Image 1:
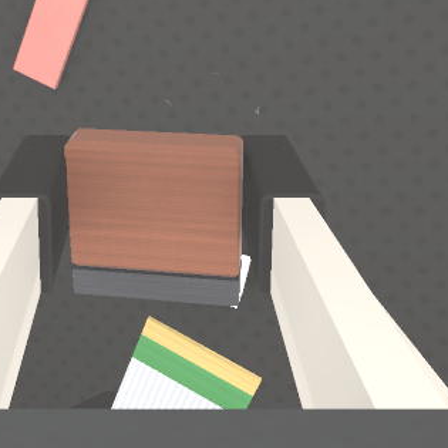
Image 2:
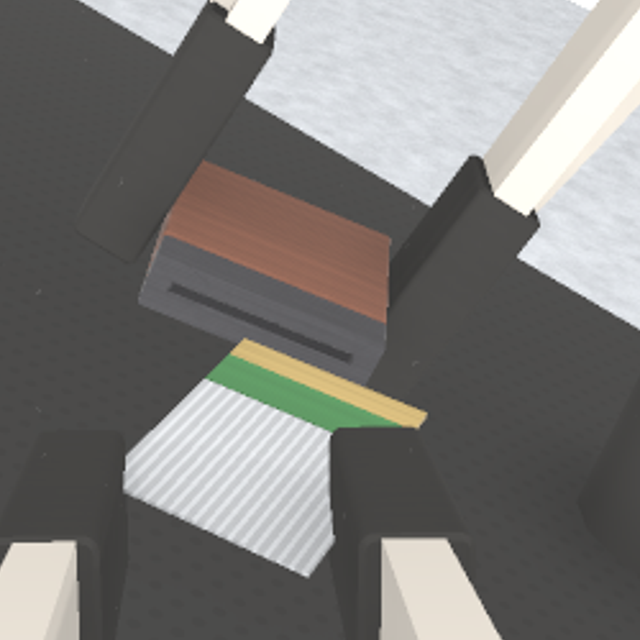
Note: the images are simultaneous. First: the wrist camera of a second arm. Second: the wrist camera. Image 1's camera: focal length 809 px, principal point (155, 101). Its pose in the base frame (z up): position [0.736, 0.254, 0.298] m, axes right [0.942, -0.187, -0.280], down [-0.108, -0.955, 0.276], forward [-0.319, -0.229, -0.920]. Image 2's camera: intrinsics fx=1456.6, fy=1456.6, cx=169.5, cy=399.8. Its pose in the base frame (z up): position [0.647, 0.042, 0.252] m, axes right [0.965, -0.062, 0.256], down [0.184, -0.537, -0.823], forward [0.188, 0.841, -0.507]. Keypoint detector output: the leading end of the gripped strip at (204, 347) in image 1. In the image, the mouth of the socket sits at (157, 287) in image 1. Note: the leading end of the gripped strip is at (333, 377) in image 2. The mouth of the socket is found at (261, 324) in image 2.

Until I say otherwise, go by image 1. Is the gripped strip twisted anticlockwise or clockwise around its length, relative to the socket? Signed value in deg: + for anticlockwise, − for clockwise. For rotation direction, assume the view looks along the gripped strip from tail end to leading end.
12

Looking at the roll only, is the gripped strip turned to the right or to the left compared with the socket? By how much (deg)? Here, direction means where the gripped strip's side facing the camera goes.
12 degrees left

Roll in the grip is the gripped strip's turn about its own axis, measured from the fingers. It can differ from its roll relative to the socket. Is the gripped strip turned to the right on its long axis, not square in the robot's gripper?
Yes

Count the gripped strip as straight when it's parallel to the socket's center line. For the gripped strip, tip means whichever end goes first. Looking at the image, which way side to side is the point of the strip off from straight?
Right

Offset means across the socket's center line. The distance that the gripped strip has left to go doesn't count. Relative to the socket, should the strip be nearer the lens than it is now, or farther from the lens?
Farther

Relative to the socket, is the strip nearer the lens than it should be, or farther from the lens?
Nearer

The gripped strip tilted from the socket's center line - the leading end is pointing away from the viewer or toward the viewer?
Toward

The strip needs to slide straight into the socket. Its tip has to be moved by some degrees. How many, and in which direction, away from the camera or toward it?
8 degrees, away from the camera.

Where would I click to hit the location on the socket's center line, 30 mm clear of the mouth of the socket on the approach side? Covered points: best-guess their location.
(161, 423)

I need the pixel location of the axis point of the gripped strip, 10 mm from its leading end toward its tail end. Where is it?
(186, 386)

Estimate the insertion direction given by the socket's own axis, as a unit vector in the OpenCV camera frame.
[-0.02, -0.94, -0.35]

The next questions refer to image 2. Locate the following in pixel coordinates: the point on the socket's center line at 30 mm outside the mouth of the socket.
(233, 476)

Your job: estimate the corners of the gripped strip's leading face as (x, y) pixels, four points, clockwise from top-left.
(246, 339), (425, 412), (423, 417), (245, 344)

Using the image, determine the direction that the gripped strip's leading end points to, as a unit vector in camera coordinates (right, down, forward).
[0.47, -0.46, 0.75]

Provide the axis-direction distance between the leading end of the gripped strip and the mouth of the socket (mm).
9.7

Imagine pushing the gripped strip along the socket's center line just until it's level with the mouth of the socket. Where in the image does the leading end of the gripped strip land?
(337, 333)

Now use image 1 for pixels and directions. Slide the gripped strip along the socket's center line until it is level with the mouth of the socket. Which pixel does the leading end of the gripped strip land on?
(203, 301)
